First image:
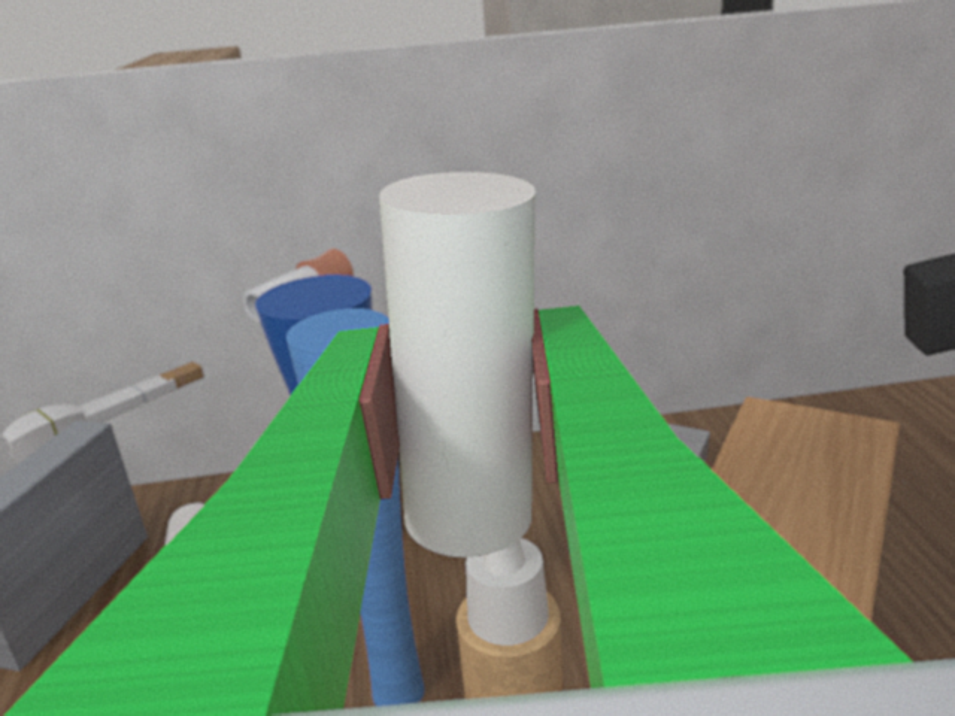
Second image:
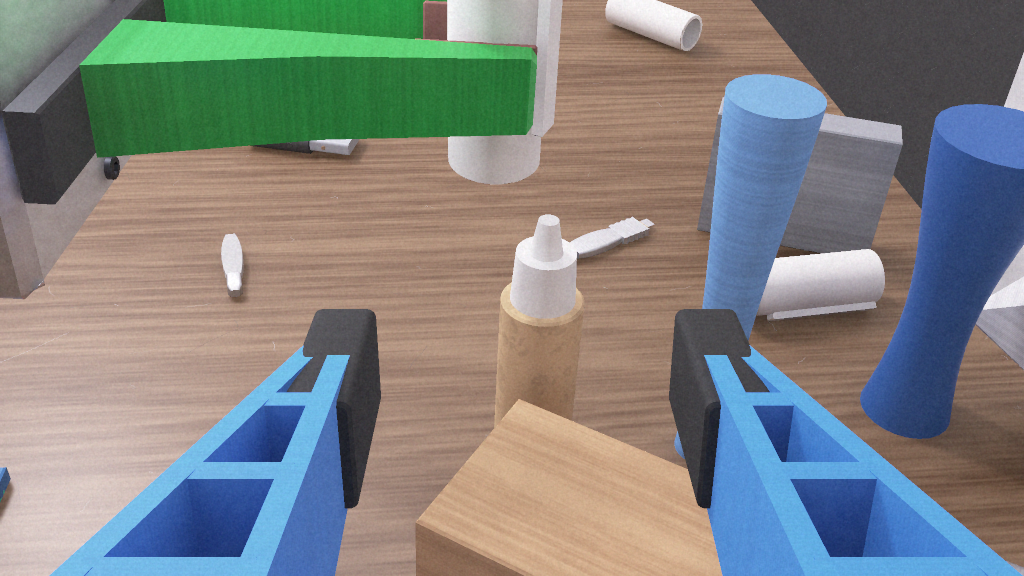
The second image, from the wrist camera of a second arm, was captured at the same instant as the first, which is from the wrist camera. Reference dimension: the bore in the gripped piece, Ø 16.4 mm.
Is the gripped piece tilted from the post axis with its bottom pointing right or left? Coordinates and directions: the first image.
Left
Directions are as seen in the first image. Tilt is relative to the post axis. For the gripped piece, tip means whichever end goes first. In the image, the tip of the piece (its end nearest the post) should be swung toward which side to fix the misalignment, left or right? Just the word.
right
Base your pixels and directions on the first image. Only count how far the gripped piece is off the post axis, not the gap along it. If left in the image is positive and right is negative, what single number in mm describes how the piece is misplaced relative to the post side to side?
+5.5 mm
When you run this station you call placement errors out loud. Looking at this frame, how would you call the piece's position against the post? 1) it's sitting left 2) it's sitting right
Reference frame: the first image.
1
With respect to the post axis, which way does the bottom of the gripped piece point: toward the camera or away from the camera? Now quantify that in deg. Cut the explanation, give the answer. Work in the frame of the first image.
Away, 1°
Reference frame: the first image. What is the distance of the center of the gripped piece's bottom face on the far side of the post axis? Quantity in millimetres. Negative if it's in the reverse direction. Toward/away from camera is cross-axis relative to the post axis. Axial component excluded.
-12.7
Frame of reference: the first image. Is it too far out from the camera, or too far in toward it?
Too far in toward the camera, 12.7 mm.
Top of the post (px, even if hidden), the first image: [501, 522]
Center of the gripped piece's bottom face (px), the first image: [468, 515]
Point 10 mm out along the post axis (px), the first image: [498, 477]
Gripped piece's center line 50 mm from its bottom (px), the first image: [458, 211]
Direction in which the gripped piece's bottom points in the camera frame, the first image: [0.02, 0.89, 0.45]
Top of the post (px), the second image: [548, 220]
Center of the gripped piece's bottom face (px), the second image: [494, 159]
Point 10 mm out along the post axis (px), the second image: [552, 181]
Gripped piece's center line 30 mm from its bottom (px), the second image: [497, 33]
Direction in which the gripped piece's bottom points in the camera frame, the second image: [-0.03, 0.77, 0.64]
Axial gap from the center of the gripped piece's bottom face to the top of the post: 12.0 mm
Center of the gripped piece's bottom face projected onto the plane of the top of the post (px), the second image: [492, 205]
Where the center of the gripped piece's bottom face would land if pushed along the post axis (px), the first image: [473, 573]
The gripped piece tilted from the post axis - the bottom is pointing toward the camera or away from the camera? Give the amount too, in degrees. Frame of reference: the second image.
Away, 3°
